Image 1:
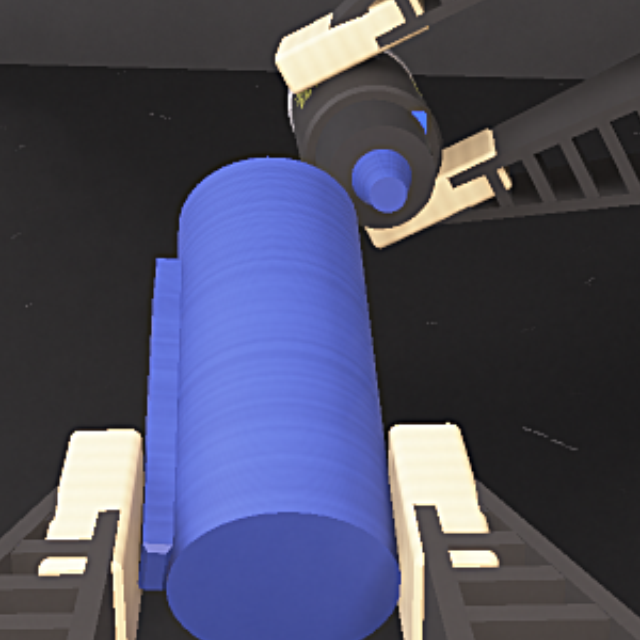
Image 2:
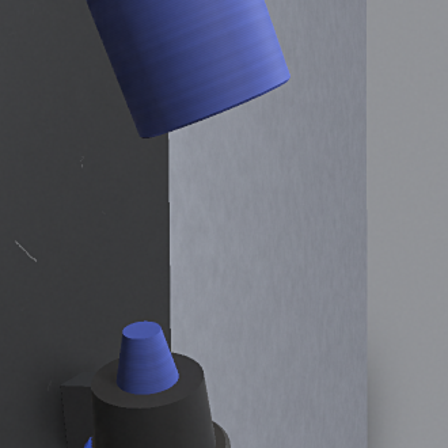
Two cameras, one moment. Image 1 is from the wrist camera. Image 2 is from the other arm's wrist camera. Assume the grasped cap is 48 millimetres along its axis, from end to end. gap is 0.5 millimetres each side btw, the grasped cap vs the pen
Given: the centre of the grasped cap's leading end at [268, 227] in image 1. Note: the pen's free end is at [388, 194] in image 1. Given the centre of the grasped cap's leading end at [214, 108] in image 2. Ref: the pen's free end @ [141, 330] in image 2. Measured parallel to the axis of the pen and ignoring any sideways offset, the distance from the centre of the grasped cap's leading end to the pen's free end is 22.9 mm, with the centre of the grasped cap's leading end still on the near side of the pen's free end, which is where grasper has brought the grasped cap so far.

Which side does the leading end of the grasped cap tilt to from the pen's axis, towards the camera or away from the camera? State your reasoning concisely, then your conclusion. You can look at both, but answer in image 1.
If it were straight, the grasped cap would be seen about 20° from end-on
It's seen about 39° from end-on
Its rear end leans 39 - 20 = 19° away from the camera, so its leading end points towards the camera
So: towards

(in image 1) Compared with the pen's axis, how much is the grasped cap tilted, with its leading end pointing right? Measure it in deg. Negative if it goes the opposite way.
6

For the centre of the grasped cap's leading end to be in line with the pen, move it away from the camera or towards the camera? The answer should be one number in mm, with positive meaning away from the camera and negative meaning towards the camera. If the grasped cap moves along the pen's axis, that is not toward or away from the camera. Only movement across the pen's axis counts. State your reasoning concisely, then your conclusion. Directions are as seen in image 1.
Image 1: leading end at [268, 227], pen at [388, 194]
Image 2: leading end at [214, 108], pen at [141, 330]
Let g be the gap along the axis, d the offset away from image 1's camera, and s the offset to the right in image 1
s ≈ -14.5 mm
In image 1 it looks -1.3 mm out along the axis: 0.34 g + 0.93 d + 0.11 s = -1.3
In image 2 it looks 25.7 mm out along the axis: 0.9 g + 0.12 d - 0.43 s = 25.7
Solving: g = 22.7 mm, d = -8.0 mm
So: 8.0
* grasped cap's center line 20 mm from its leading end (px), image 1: [273, 356]
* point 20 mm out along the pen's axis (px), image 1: [410, 251]
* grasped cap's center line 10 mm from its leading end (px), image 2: [185, 28]
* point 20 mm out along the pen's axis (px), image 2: [123, 170]
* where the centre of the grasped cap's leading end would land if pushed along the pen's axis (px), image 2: [226, 281]
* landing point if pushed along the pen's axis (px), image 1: [259, 164]

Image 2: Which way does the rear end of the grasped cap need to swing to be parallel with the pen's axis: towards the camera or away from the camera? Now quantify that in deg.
10 deg towards

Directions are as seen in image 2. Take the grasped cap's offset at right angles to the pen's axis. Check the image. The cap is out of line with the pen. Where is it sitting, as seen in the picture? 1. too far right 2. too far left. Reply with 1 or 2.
1

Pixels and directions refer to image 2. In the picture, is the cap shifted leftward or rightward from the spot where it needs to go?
It's shifted rightward.
